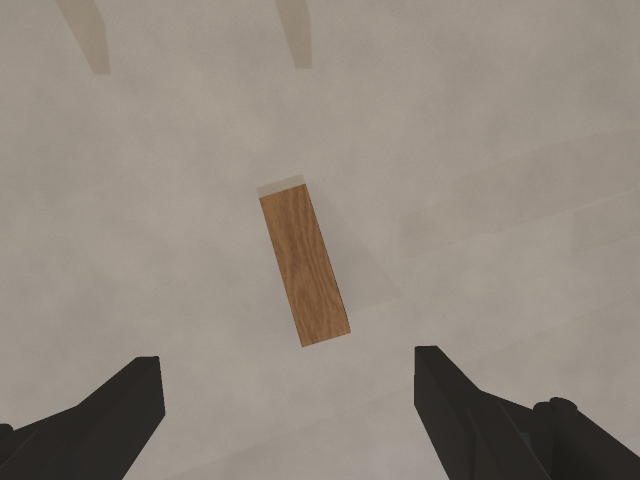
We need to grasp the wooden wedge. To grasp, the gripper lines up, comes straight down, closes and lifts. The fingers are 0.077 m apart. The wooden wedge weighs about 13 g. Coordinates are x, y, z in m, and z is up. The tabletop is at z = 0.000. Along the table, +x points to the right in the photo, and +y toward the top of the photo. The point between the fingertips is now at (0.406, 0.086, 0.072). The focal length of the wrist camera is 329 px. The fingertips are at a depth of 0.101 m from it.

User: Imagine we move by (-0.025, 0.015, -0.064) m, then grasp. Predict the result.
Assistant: A finger hits the wooden wedge on the way in.
